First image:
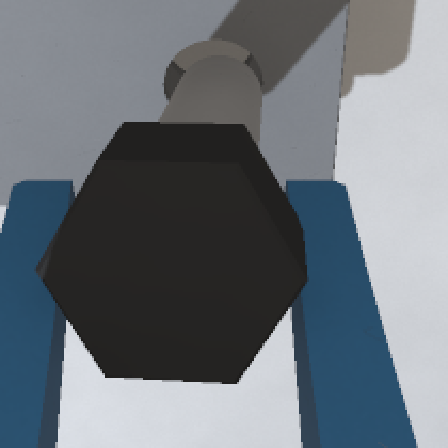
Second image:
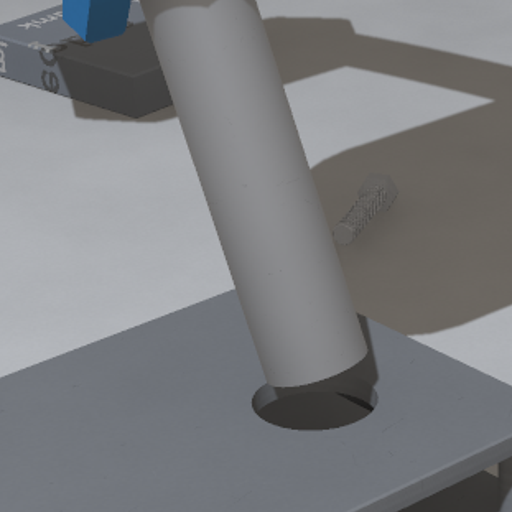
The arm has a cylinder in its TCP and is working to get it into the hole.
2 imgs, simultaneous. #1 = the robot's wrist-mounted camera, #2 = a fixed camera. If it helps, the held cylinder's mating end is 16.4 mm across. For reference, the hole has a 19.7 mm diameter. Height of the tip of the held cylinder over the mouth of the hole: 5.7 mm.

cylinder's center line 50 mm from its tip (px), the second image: [216, 59]
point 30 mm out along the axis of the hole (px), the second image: [307, 222]
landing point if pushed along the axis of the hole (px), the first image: [218, 83]
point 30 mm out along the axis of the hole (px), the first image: [219, 171]
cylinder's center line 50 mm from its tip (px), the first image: [195, 182]
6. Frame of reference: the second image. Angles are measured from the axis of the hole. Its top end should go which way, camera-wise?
Toward the camera.
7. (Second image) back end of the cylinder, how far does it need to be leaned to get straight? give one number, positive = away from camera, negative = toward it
-9°
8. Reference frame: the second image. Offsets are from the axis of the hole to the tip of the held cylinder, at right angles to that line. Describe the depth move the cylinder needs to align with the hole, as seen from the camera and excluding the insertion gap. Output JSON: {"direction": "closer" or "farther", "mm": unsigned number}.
{"direction": "closer", "mm": 0.8}
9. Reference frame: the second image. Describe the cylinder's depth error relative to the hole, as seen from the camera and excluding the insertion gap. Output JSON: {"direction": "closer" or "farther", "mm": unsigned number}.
{"direction": "farther", "mm": 0.8}
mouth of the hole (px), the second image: [314, 400]
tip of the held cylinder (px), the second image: [317, 364]
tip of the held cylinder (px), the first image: [219, 97]
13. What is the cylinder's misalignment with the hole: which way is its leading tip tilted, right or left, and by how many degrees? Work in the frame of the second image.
Right, 15 degrees
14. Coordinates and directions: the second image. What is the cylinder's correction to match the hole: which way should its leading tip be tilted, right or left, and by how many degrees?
Left, 15 degrees
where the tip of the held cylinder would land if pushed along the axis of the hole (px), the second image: [318, 397]
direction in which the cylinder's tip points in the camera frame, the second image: [0.29, 0.92, 0.26]
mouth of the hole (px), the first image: [213, 84]
